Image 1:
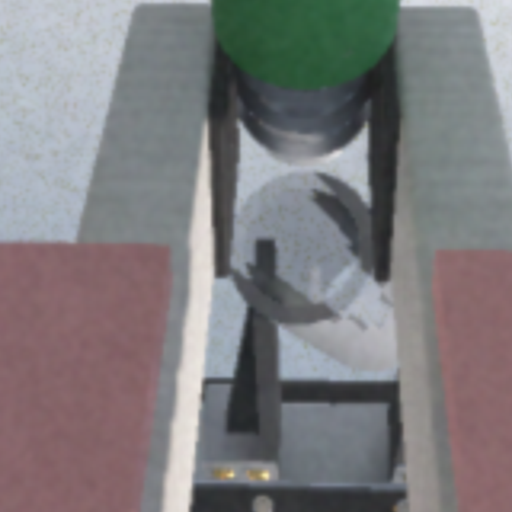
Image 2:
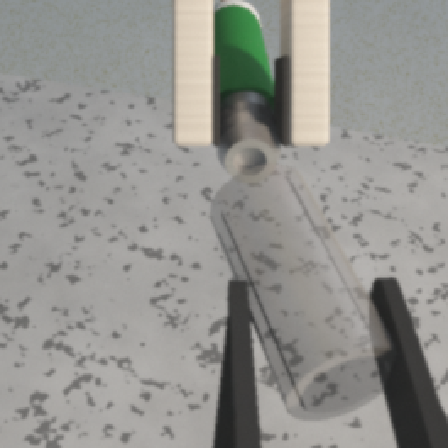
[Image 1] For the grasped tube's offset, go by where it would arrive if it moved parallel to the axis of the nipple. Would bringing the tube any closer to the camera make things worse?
Yes
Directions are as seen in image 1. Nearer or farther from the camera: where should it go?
farther
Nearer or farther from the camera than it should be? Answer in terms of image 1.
nearer
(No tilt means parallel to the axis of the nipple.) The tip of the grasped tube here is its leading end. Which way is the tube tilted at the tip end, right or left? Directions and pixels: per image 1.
Left
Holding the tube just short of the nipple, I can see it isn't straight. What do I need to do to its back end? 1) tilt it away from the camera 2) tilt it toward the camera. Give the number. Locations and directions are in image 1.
2
